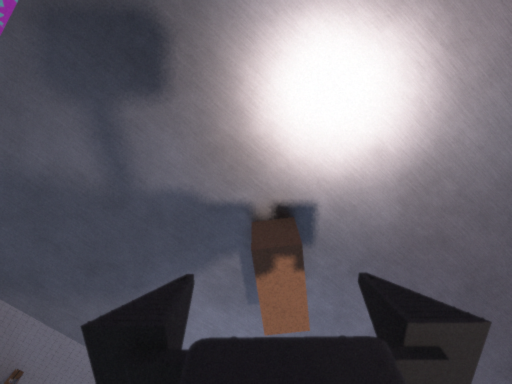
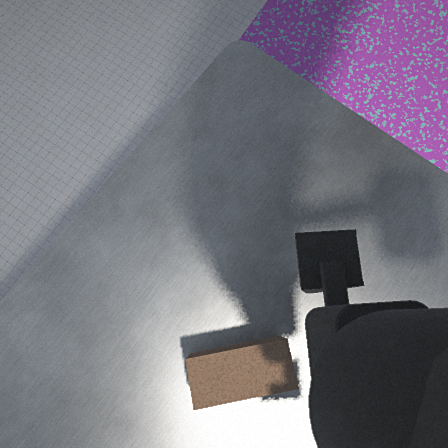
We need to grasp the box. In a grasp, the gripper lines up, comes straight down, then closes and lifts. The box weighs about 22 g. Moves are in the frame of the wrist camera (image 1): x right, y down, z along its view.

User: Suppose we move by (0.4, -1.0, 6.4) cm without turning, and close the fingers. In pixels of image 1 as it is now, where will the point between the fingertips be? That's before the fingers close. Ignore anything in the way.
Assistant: (275, 237)

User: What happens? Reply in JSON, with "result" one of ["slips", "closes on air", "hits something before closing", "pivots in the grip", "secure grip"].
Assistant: {"result": "secure grip"}

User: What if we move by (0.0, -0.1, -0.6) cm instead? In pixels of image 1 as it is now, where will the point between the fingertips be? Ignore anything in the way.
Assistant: (277, 279)

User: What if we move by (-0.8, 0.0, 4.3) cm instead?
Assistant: (259, 258)

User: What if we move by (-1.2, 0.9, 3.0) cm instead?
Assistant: (252, 278)

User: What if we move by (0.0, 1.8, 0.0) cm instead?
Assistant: (276, 314)
